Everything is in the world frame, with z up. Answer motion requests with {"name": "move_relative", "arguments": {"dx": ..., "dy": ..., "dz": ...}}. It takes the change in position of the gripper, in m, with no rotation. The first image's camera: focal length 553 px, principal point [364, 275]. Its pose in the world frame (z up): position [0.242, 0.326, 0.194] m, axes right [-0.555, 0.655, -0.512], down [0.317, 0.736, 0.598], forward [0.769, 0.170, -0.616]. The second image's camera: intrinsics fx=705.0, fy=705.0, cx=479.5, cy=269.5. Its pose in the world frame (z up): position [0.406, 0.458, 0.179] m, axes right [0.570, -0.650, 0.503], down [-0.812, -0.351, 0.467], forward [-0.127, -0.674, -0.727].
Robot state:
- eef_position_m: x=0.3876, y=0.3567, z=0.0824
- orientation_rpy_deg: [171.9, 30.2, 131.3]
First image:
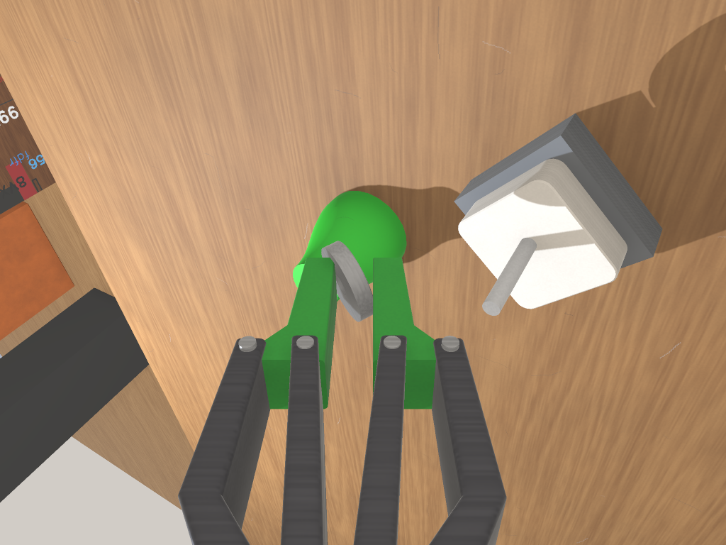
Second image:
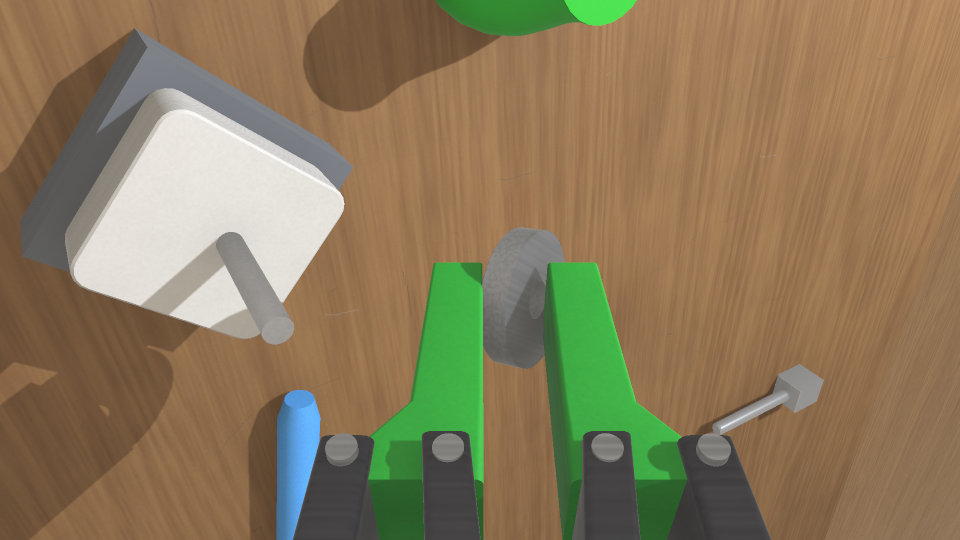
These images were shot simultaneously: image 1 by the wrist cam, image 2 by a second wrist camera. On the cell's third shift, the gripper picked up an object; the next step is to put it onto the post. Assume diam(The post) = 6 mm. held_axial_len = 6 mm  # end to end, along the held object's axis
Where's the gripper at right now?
x=0.3876, y=0.3567, z=0.0824
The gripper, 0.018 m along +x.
{"name": "move_relative", "arguments": {"dx": 0.0180, "dy": 0.0000, "dz": 0.0000}}
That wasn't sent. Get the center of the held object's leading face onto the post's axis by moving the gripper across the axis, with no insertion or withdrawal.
{"name": "move_relative", "arguments": {"dx": -0.0284, "dy": 0.0342, "dz": 0.0000}}
